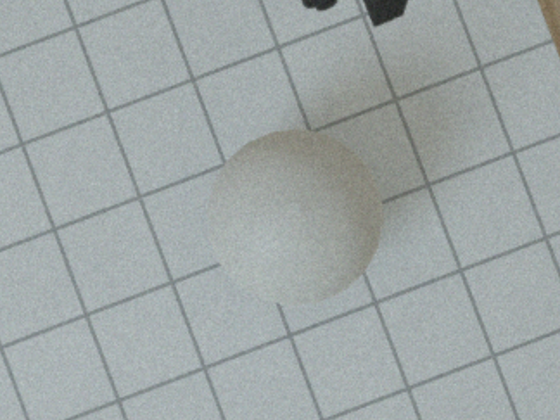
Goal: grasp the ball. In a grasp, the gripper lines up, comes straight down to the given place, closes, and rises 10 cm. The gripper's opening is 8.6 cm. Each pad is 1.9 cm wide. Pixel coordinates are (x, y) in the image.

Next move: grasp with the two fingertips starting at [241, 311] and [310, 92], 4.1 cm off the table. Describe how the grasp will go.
It's held firmly, and lifts cleanly.
